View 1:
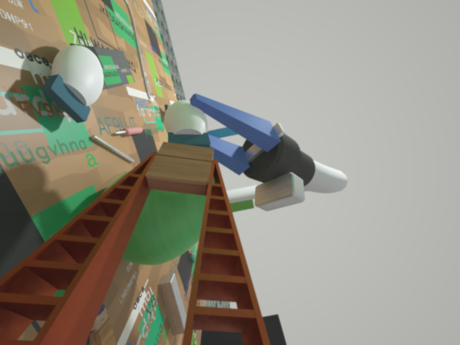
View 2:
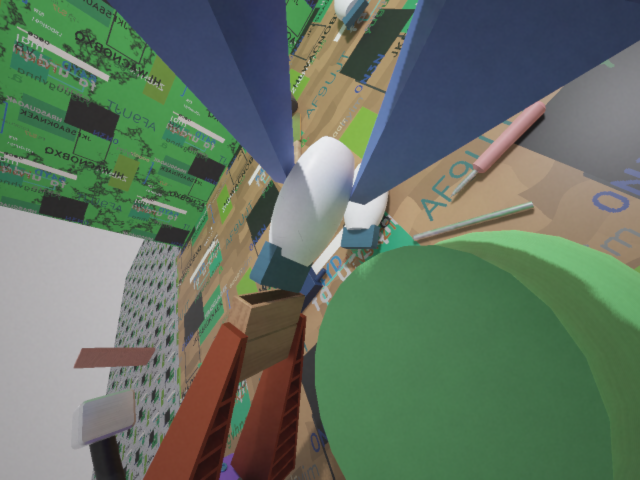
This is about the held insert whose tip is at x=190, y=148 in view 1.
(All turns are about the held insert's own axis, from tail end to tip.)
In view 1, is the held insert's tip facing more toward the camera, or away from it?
toward
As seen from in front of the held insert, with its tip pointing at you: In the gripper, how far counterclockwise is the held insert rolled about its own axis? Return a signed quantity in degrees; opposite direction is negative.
29
